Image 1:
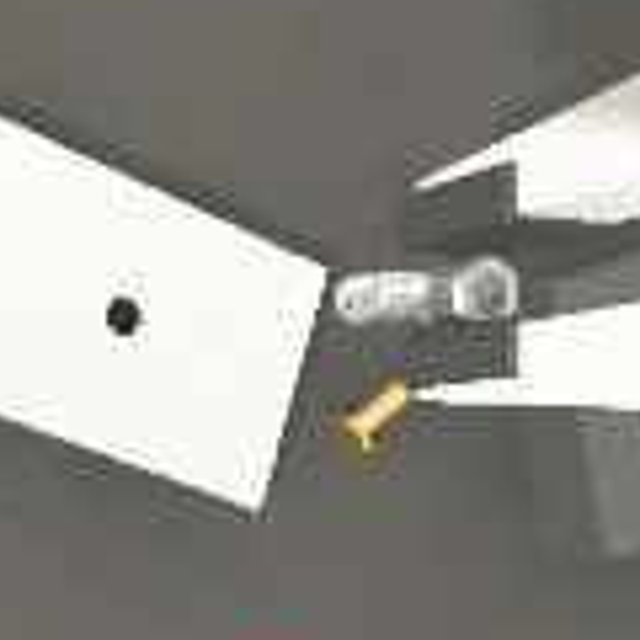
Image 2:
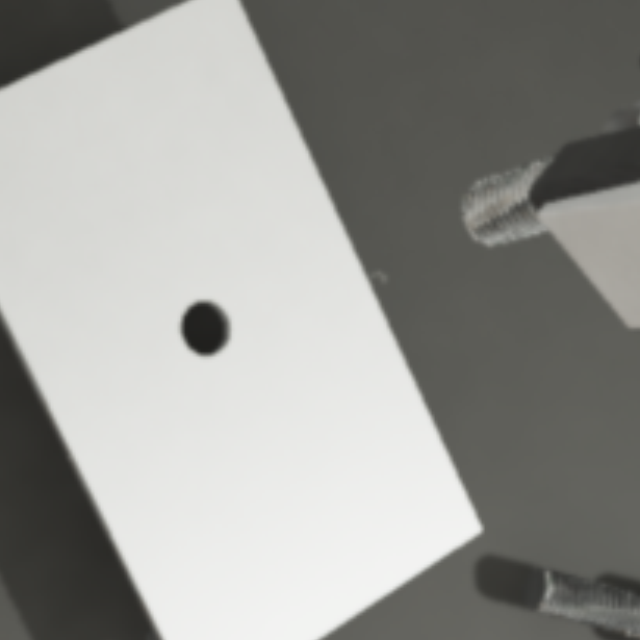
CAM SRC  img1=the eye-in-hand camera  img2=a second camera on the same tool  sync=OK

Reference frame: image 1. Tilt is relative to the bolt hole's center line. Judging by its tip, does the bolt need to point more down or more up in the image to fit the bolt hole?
down

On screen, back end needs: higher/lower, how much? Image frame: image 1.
Higher, 5°

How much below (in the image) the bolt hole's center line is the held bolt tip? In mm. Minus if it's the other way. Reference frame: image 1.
4

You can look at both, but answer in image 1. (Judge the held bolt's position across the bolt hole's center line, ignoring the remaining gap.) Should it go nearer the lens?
Yes

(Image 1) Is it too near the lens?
No
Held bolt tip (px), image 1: x=353, y=298
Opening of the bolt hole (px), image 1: x=124, y=316
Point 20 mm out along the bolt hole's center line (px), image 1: x=182, y=304
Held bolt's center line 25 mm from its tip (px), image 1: x=485, y=293
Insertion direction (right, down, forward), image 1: [-0.43, -0.01, 0.90]
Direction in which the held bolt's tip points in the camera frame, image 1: [-0.43, -0.10, 0.90]
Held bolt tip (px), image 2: x=486, y=213
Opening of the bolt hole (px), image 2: x=205, y=328
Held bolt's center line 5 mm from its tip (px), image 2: x=521, y=202
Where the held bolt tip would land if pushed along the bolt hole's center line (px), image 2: x=195, y=284
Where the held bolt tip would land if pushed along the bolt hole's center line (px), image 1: x=148, y=334
